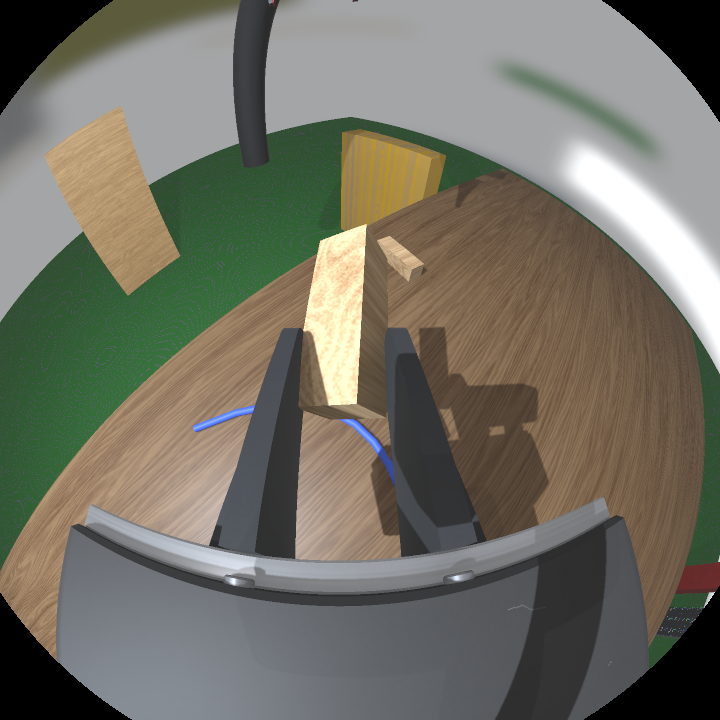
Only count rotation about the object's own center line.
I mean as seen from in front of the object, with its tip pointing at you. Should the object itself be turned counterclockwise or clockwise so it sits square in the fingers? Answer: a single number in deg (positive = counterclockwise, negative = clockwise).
29
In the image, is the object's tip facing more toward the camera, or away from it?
away
